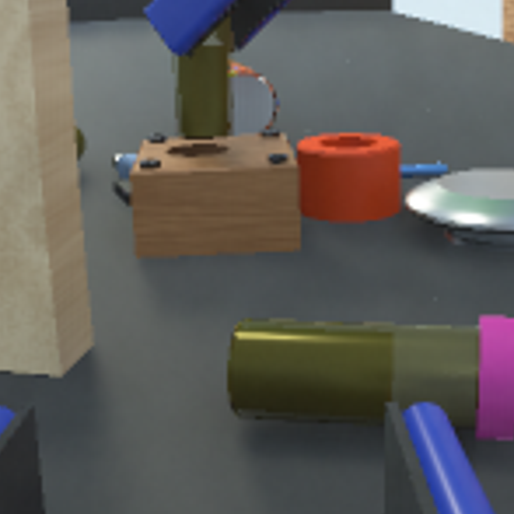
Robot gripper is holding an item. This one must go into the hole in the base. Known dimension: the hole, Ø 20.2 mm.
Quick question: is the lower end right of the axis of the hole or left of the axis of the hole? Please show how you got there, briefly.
Lower end at (205, 136), hole at (197, 150)
Gap along the axis ≈ 3.7 mm
Pushed straight in, it lands at (206, 148)
Its miss has a component of 8.4 px right
Scale that way ≈ 3.2 px/mm
Offset = 8.4 / 3.2 = 2.6 mm
Answer: Right
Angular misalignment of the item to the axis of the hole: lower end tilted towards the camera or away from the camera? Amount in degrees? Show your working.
If it were straight, the item would be seen about 80° from end-on
It's seen about 83° from end-on
Its top leans 83 - 80 = 3° away from the camera, so its lower end points towards the camera
Answer: 3° towards
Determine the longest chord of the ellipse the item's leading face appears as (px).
52
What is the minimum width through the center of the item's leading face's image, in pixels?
6
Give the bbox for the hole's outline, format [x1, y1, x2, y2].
[165, 143, 229, 156]
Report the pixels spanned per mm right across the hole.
3.2
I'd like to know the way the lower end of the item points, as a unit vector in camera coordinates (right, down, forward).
[0.02, 0.98, 0.22]
